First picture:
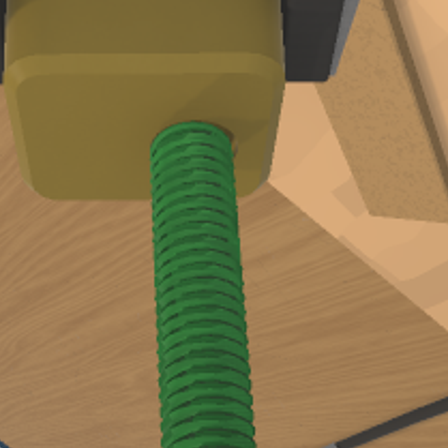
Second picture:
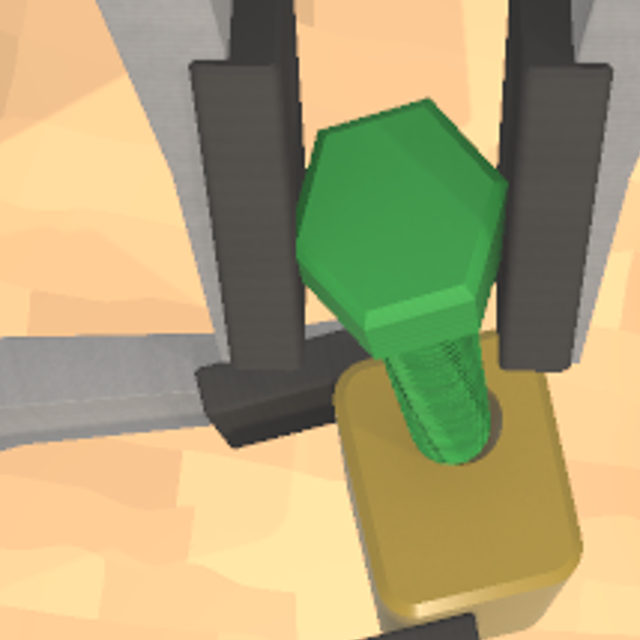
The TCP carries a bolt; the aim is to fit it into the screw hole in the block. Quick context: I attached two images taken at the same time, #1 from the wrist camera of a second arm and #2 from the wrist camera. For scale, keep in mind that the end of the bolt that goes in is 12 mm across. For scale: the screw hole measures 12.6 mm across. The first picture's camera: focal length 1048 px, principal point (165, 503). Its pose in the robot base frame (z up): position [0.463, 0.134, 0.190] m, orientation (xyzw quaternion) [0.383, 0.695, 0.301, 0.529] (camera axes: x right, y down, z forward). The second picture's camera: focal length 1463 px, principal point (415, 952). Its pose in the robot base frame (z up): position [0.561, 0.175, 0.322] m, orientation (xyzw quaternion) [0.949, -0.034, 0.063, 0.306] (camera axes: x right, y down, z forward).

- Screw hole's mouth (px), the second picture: (459, 420)

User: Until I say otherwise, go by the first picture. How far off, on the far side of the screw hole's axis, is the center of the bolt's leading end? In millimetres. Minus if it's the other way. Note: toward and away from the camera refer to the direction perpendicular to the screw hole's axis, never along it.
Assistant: -1.5

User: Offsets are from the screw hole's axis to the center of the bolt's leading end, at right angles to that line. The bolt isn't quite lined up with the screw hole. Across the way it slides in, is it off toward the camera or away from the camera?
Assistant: toward
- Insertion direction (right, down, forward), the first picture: [-0.02, -0.95, 0.31]

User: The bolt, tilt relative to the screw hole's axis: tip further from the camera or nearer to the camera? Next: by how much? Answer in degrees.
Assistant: 6° further

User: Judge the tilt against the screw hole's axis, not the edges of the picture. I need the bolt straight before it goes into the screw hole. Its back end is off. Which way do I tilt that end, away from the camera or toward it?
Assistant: Away from the camera.
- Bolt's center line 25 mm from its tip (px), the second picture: (437, 373)
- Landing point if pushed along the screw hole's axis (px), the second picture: (450, 426)
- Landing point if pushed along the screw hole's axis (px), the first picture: (190, 142)
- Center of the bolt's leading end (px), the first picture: (190, 149)

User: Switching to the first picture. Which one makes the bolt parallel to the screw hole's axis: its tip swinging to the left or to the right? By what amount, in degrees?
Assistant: 1° right
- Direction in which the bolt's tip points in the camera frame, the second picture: [0.09, -0.09, 0.99]
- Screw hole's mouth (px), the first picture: (194, 149)
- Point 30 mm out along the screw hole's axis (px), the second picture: (469, 355)
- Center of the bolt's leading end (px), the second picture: (450, 424)
